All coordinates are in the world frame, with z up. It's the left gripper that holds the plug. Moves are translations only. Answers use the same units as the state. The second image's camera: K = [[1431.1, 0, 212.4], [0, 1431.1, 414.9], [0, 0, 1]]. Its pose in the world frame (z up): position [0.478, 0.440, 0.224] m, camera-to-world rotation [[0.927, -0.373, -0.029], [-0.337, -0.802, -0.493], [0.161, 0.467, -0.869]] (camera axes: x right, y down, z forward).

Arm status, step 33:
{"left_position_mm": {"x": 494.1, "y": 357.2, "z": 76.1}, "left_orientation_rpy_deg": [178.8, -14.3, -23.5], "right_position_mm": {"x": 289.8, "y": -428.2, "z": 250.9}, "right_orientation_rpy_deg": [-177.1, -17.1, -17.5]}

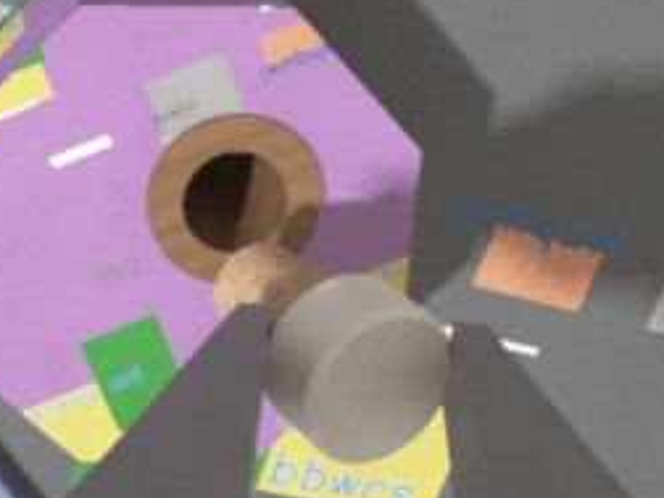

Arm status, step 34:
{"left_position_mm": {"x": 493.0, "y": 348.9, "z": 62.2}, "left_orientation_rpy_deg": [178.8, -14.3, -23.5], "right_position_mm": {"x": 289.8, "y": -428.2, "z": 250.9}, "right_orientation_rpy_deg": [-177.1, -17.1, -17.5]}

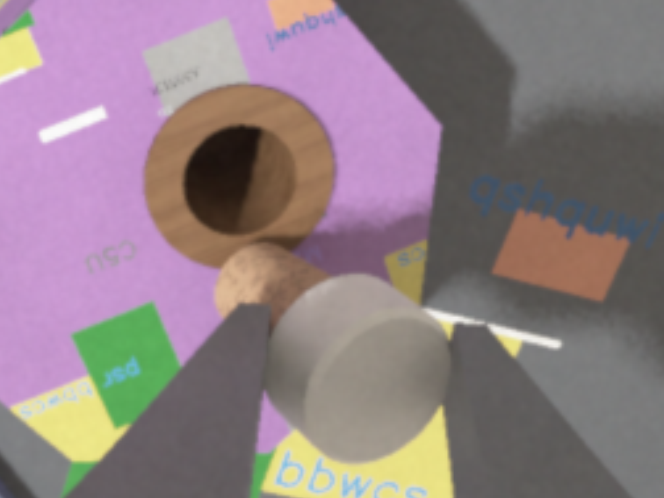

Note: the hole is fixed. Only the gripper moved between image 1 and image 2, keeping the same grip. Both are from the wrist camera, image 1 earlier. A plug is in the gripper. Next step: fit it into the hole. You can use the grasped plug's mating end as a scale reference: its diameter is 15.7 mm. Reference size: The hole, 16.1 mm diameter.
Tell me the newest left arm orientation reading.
[178.8, -14.3, -23.5]

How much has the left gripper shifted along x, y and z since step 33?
{"x": -1.1, "y": -8.3, "z": -13.9}

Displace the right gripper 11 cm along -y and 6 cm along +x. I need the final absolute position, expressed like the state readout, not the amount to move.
{"x": 349.8, "y": -538.2, "z": 250.9}
